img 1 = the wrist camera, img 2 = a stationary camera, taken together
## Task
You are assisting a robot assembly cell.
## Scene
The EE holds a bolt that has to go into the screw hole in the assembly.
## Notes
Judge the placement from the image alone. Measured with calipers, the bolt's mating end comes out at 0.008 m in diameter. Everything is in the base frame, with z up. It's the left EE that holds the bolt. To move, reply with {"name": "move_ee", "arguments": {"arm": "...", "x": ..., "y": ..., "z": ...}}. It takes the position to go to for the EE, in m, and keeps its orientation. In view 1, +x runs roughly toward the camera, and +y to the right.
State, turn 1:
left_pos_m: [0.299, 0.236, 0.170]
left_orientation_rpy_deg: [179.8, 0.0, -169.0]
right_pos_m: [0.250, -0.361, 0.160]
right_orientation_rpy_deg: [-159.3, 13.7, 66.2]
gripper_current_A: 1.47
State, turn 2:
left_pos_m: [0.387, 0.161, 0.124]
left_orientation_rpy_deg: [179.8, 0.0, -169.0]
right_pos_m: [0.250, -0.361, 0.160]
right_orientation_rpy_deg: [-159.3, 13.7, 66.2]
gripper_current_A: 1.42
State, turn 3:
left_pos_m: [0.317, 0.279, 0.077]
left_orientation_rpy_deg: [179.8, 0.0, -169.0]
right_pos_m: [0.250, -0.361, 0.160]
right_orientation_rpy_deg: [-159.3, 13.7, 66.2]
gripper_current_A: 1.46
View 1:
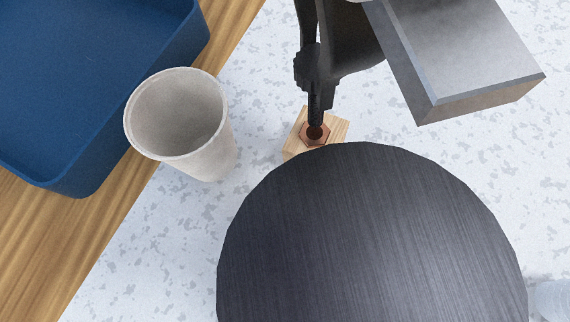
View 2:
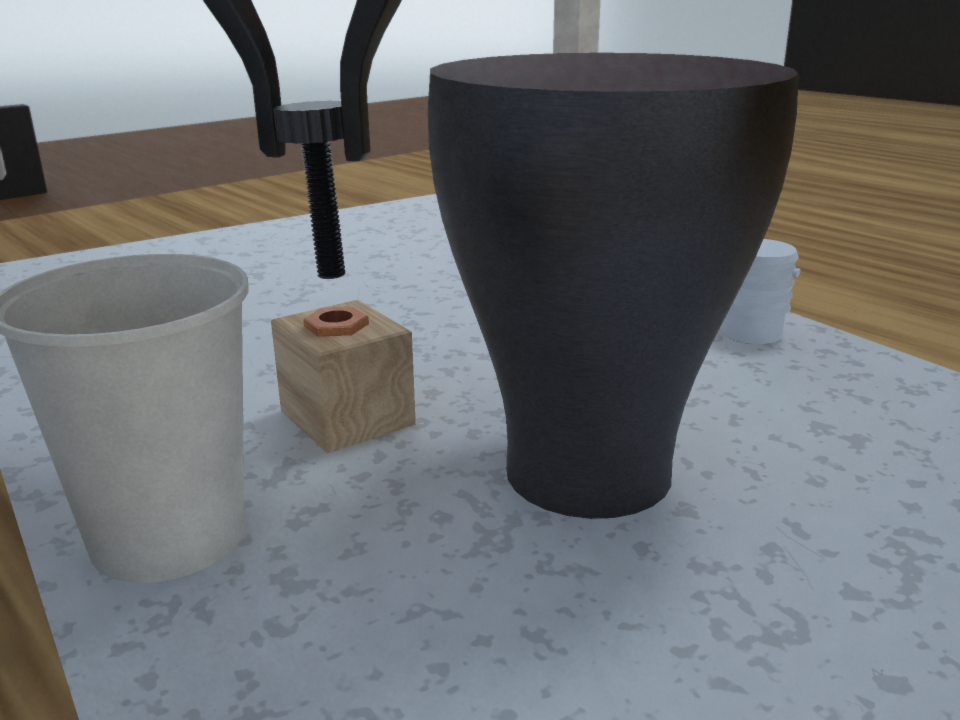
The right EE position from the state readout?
[0.250, -0.361, 0.160]
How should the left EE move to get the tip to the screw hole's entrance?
{"name": "move_ee", "arguments": {"arm": "left", "x": 0.317, "y": 0.279, "z": 0.065}}
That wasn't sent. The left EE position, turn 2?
[0.387, 0.161, 0.124]
